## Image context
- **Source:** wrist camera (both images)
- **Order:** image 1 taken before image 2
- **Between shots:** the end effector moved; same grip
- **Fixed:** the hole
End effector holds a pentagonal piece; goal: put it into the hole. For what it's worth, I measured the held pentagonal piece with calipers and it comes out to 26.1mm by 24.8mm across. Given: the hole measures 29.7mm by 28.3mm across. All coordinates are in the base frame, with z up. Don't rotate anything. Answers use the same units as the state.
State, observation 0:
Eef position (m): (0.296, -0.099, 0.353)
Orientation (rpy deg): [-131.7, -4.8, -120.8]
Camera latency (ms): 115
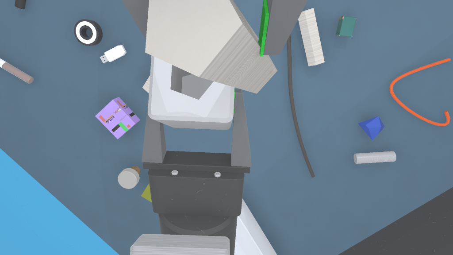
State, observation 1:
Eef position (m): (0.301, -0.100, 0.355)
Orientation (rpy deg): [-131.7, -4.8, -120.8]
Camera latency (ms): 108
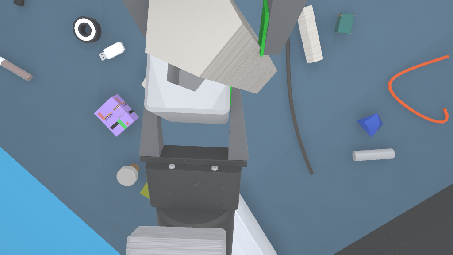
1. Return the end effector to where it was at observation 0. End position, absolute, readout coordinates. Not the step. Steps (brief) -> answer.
Now at (0.301, -0.100, 0.355)
Move by (-0.005, 0.001, -0.002)
x: 0.301 - 0.005 = 0.296
y: -0.100 + 0.001 = -0.099
z: 0.355 - 0.002 = 0.353
Final answer: (0.296, -0.099, 0.353)
